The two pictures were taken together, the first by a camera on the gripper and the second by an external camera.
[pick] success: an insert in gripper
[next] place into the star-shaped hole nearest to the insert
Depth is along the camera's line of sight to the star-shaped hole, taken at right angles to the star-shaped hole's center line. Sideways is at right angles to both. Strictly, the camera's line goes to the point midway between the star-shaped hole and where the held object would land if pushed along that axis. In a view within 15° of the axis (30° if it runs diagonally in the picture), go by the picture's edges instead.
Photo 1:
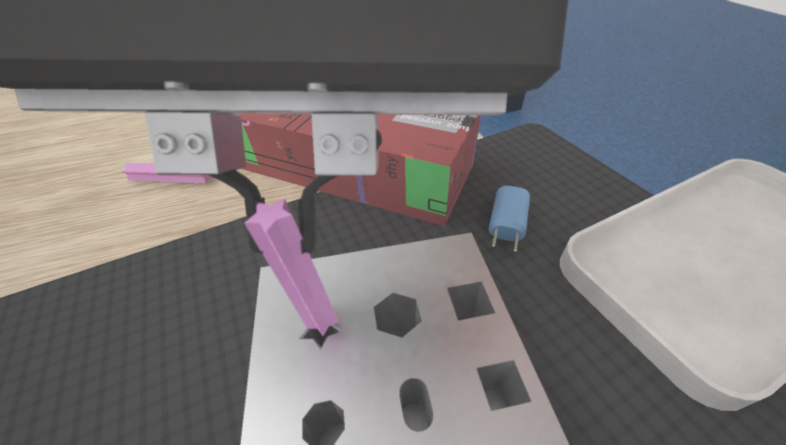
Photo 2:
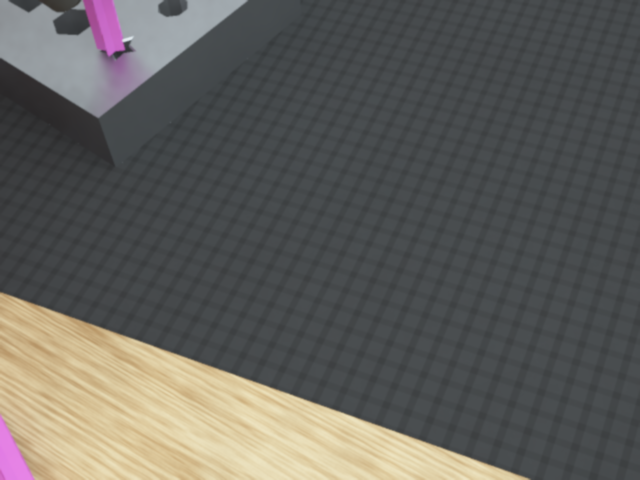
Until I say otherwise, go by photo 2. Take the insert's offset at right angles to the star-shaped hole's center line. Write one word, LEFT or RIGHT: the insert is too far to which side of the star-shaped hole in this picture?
LEFT

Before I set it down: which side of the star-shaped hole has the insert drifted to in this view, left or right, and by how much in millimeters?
Left, 3.1 millimeters

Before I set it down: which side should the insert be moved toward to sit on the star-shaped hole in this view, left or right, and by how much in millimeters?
Right, 3.1 millimeters

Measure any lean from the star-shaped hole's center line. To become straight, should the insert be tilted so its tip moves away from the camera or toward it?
It should be tilted so its tip moves toward the camera.
